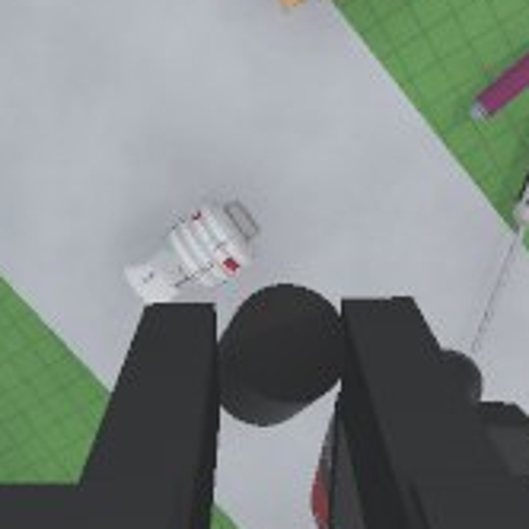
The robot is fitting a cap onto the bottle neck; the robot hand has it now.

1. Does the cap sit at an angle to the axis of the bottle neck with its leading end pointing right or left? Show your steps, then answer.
Leading end at (260, 373)
10 mm back along its center line: (274, 358)
If it were straight, that would be at (259, 354)
The difference has a component of 15.5 px right
At about 6.71 px/mm, that's 15.5 / 6.71 = 2.3 mm
Its rear end leans asin(2.3 / 10) = 13° that way, so its leading end points left
Answer: left
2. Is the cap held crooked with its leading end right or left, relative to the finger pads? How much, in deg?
left, 13°
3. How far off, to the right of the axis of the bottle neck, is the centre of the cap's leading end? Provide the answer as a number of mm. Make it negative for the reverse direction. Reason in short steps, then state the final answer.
Leading end at (260, 373), bottle neck at (448, 381)
Gap along the axis ≈ 2.7 mm
Pushed straight on, it lands at (261, 378)
Its miss has a component of 179.6 px left
Scale that way ≈ 6.29 px/mm
Offset = 179.6 / 6.29 = 28.6 mm
Answer: -28.6
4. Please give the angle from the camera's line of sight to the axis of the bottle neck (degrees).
20°
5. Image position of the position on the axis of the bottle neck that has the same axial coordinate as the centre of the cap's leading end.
(451, 376)
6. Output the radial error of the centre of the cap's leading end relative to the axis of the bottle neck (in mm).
29.9 mm
